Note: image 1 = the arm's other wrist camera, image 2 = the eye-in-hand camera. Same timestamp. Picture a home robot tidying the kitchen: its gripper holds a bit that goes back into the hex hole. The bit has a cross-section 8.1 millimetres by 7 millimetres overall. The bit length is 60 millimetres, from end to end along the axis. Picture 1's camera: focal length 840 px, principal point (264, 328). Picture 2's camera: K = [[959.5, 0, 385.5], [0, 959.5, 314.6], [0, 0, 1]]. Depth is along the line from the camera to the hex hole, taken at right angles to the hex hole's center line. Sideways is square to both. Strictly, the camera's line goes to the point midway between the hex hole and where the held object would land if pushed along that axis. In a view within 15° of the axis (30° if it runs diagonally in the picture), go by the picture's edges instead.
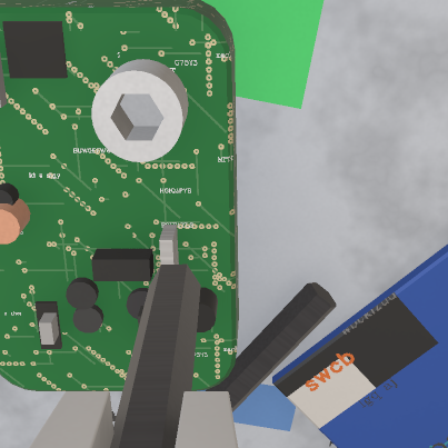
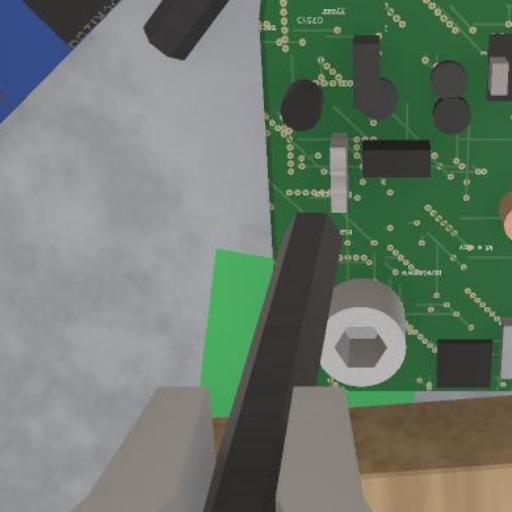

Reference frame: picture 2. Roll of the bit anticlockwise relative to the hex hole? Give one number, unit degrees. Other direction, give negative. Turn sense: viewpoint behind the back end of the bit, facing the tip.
0

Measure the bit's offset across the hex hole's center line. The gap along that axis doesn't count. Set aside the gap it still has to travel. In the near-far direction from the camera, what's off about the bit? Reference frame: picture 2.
It's too near the camera.

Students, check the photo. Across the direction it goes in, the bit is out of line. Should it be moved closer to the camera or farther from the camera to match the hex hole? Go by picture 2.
Farther

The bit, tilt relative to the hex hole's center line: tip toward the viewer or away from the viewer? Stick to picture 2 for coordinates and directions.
toward

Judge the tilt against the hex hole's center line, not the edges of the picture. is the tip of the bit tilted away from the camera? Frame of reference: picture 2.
no

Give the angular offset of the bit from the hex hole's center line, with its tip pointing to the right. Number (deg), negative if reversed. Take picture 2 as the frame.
+2
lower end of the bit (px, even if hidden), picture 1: (175, 284)
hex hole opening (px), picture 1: (137, 117)
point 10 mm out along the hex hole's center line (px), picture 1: (128, 132)
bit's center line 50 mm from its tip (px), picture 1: (147, 446)
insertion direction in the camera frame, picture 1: [0.00, -0.45, 0.89]
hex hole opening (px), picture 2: (360, 347)
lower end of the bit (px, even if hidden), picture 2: (313, 234)
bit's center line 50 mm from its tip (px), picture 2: (255, 475)
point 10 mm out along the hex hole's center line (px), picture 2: (359, 379)
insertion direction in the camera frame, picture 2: [0.00, -0.45, 0.89]
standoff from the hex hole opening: 11.3 mm
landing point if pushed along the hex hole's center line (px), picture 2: (318, 205)
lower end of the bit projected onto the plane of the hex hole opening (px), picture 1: (181, 257)

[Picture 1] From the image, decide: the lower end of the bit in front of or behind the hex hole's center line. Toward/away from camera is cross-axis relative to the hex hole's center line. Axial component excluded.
behind

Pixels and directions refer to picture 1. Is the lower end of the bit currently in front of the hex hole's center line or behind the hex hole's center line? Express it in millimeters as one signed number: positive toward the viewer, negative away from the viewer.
-19.8

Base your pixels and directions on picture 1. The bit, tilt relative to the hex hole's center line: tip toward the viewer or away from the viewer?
away

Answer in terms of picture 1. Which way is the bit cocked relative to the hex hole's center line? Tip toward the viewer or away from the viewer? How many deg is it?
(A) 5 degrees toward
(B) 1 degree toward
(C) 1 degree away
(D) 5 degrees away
D
